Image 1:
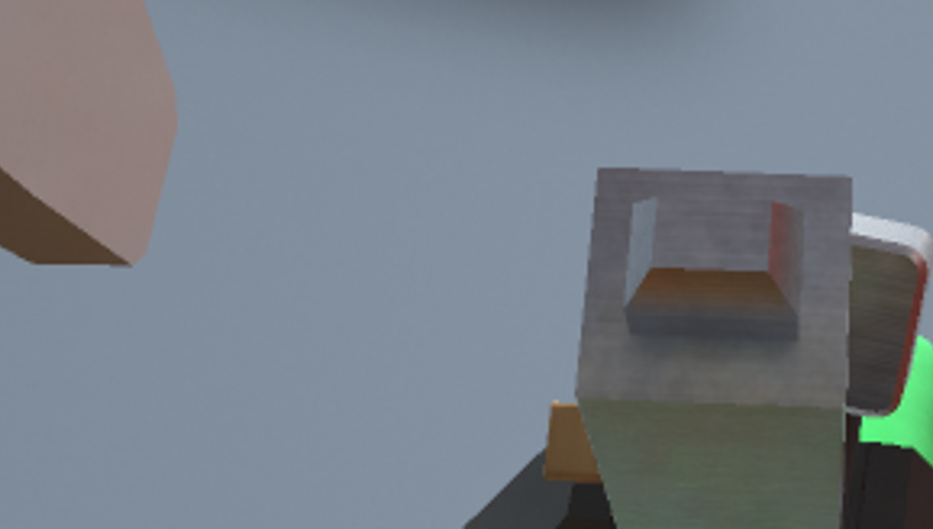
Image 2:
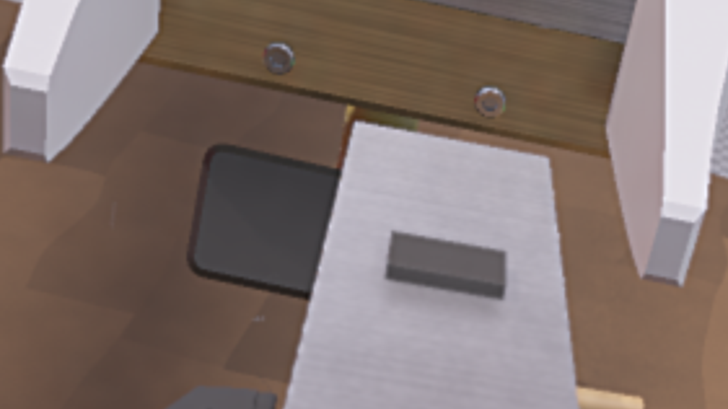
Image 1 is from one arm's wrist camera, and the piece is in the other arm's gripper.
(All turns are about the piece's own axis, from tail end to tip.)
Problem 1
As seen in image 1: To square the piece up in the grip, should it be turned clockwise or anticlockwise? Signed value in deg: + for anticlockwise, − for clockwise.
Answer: -6
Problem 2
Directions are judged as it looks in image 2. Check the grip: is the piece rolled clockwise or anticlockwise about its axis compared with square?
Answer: clockwise
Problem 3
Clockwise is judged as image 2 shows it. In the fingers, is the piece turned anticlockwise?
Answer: no
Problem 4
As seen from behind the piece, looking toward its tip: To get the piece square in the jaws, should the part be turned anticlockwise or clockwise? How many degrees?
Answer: anticlockwise, 6°
